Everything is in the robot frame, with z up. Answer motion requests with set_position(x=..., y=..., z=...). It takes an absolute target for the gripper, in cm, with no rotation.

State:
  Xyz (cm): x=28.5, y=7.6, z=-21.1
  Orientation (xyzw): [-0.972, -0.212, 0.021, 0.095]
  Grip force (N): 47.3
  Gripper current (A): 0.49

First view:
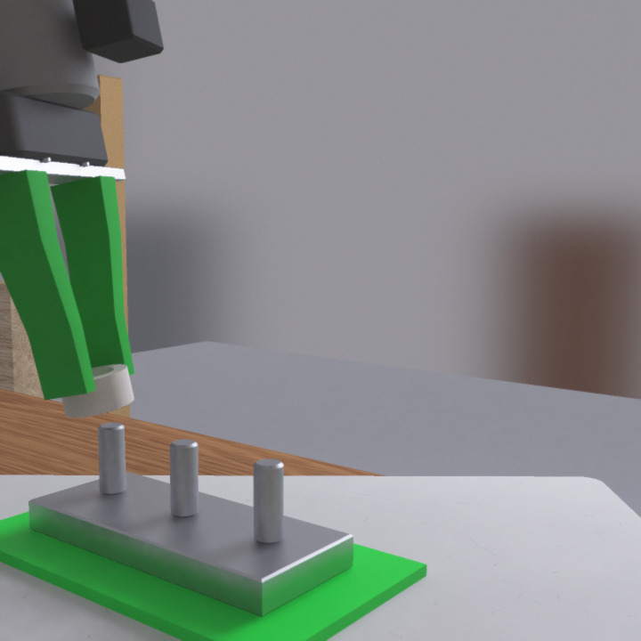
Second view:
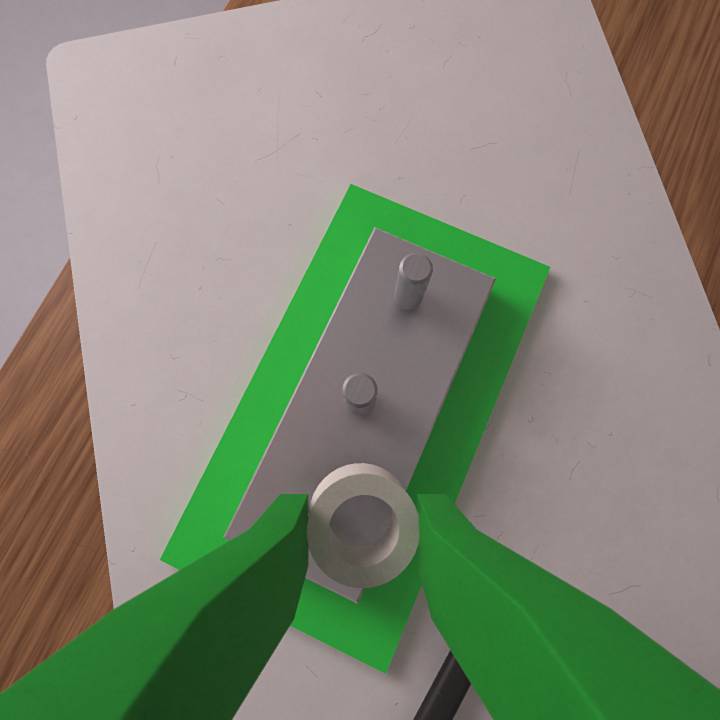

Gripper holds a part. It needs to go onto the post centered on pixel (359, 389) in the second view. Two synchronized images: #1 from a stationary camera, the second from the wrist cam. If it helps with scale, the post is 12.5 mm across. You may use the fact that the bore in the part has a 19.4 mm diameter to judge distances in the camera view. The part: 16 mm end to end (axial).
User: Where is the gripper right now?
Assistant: x=28.5, y=7.6, z=-21.1
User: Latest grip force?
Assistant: 47.3 N
